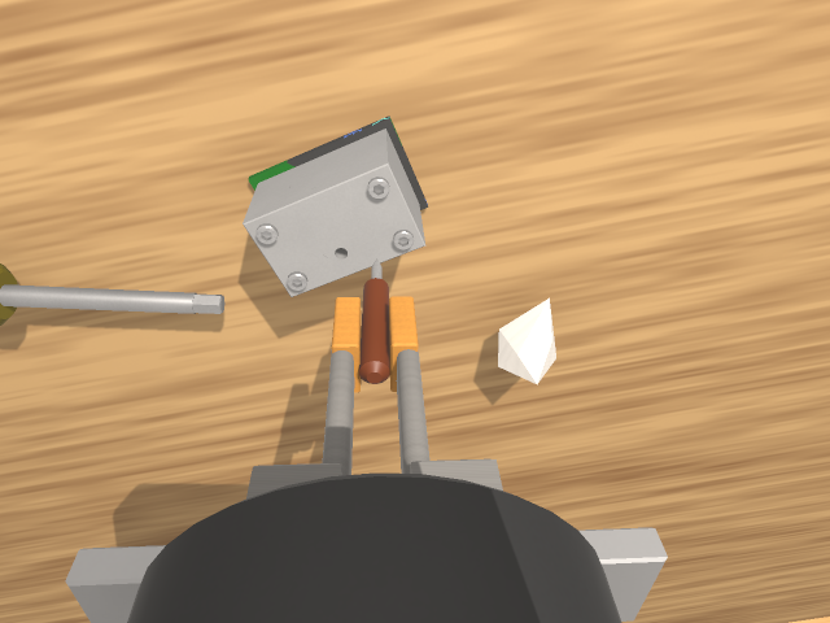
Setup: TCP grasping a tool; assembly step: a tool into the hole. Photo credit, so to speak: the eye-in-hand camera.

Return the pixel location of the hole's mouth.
(341, 253)
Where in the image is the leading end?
(376, 259)
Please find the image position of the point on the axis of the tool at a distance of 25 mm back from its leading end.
(375, 307)
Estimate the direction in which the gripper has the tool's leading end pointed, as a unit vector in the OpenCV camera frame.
[-0.04, -0.59, 0.81]
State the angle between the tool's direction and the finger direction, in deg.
1°
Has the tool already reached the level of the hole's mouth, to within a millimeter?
no
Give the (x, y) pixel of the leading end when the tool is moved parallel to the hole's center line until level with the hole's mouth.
(376, 249)
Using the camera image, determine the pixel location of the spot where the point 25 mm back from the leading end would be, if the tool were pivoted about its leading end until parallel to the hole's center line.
(377, 306)
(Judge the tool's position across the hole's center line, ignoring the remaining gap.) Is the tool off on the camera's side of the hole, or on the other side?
the camera's side
